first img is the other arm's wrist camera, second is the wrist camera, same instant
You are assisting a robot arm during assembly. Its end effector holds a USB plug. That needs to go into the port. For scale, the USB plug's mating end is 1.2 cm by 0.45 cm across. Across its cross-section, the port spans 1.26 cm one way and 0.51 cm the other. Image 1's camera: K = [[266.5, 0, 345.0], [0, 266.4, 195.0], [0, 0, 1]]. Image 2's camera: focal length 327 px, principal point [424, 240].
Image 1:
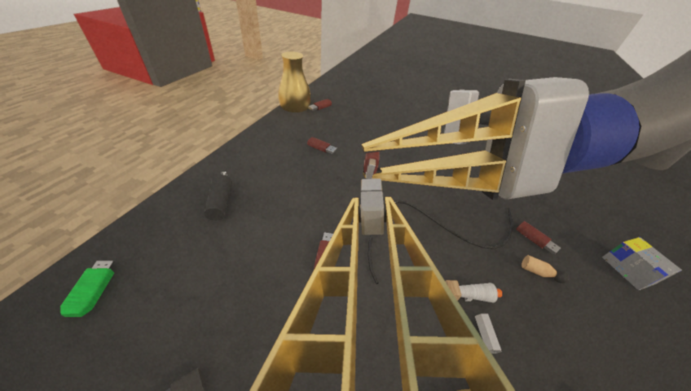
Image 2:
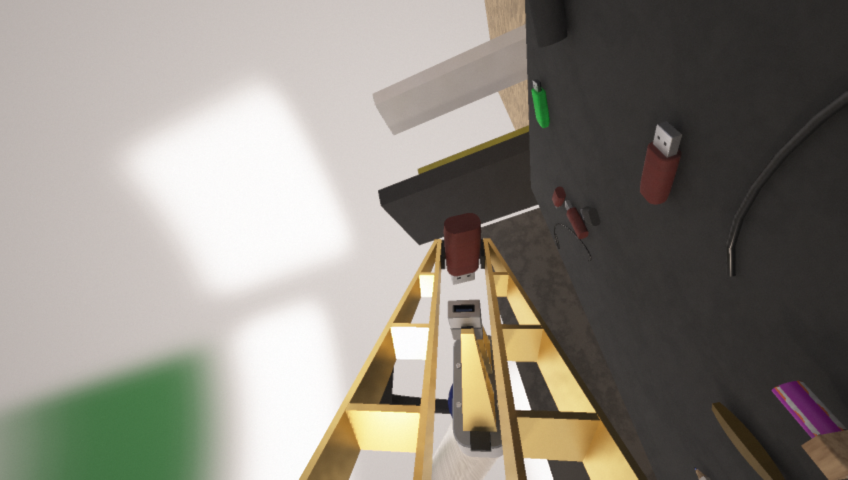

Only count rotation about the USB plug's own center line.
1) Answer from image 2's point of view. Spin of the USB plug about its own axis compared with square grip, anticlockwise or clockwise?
anticlockwise

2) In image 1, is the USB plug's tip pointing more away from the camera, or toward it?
toward

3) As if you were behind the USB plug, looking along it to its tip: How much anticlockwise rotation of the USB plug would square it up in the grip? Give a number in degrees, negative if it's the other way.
-15
